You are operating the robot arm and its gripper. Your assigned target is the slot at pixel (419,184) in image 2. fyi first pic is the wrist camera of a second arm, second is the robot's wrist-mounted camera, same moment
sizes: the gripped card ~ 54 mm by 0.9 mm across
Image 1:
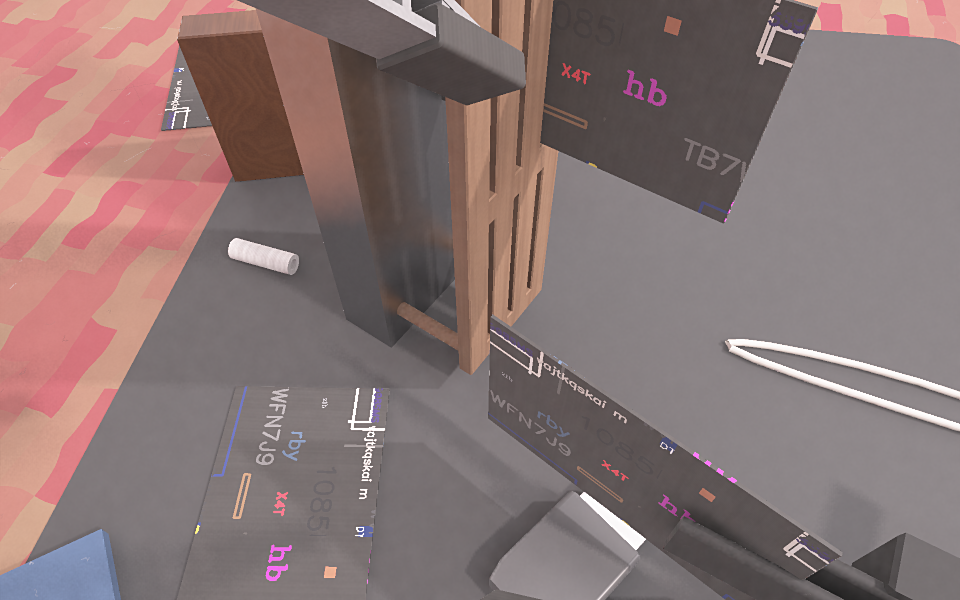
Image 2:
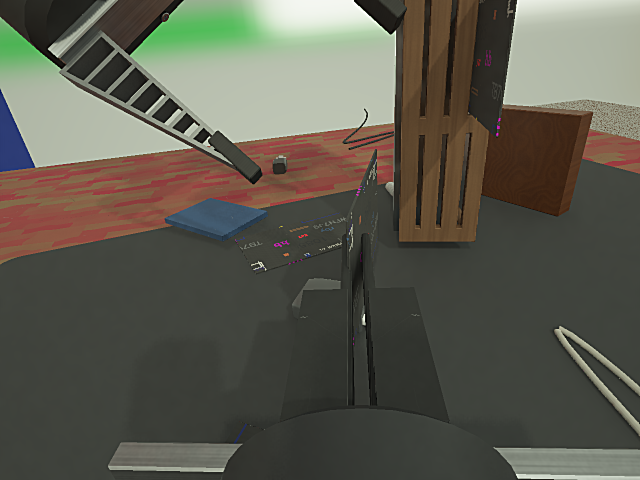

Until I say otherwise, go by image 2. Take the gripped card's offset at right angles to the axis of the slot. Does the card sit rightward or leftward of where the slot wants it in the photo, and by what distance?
Leftward, 24 mm
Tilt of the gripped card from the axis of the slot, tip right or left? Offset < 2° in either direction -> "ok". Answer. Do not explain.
right
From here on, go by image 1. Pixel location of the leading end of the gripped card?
[489, 372]
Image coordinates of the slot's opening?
[491, 286]
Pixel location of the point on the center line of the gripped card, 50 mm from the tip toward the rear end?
[647, 487]
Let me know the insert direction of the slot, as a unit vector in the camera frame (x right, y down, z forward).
[-0.82, -0.46, 0.35]
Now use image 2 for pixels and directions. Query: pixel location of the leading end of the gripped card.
[376, 197]
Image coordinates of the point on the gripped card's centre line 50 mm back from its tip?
[364, 241]
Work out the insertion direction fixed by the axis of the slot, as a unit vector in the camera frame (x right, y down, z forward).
[0.15, -0.48, 0.87]
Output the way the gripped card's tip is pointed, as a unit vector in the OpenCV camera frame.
[0.24, -0.48, 0.85]
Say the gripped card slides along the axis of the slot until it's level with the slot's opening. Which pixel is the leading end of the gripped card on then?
[377, 187]
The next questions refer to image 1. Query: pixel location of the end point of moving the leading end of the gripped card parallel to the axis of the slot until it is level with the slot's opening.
[442, 344]
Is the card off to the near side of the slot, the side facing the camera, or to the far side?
near
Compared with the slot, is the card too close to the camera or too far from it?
Too close
